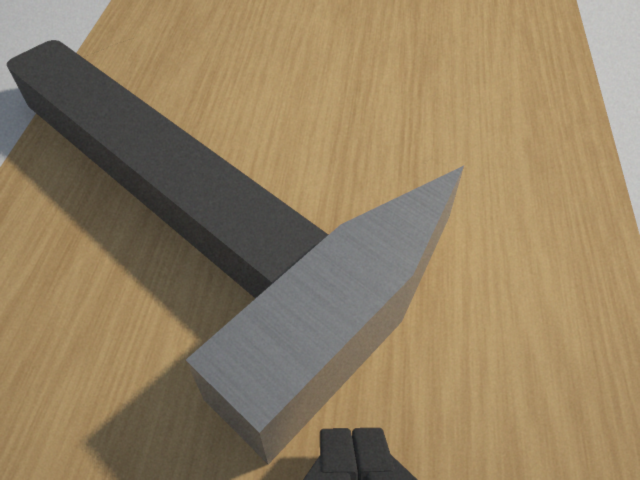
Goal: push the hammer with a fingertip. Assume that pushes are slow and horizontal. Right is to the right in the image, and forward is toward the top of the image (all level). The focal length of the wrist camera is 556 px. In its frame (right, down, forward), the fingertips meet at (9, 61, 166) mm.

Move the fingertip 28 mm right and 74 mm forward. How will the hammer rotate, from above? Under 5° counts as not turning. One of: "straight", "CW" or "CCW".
CCW
